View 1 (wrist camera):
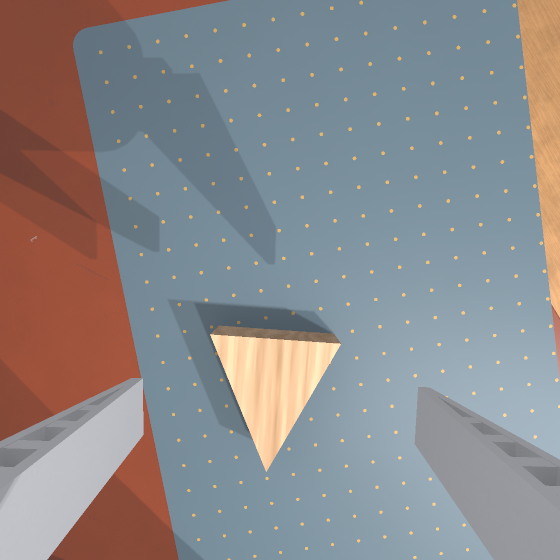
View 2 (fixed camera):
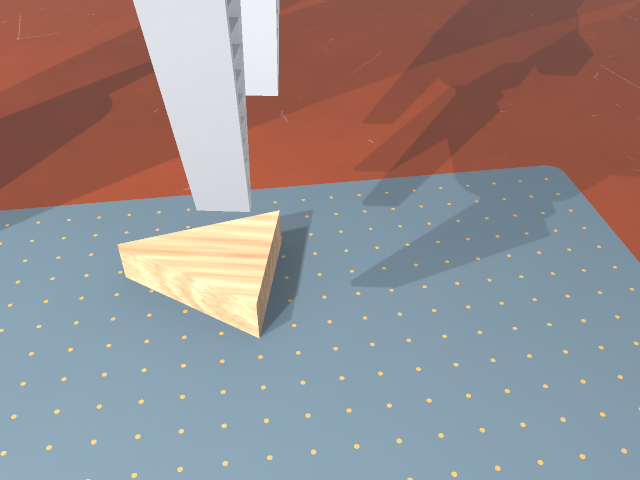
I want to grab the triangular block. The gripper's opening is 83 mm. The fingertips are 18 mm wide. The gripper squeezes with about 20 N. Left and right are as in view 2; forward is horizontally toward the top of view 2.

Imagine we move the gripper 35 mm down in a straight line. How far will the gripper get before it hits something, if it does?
All the way
